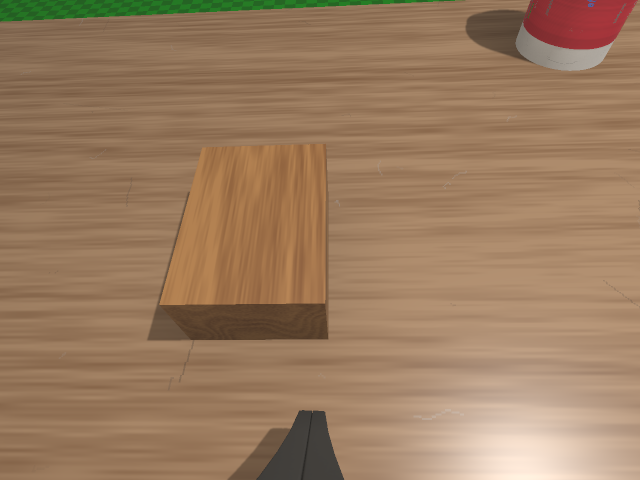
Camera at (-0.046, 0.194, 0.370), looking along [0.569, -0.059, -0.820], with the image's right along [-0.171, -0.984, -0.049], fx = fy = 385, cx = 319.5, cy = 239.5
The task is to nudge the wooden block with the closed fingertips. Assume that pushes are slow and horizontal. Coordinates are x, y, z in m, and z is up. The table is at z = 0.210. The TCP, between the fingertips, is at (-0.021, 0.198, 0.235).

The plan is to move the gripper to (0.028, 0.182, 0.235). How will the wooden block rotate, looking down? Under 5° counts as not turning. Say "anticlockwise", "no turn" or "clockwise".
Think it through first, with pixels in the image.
The push goes from (312, 416) to (332, 278).
In the image, it goes mostly up.
The center of mass is at (261, 237). Projected to the push's height, it's at (258, 227).
The push's line passes right of the center of mass.
Pushing up, right of the center of mass, turns it counterclockwise.
Answer: anticlockwise
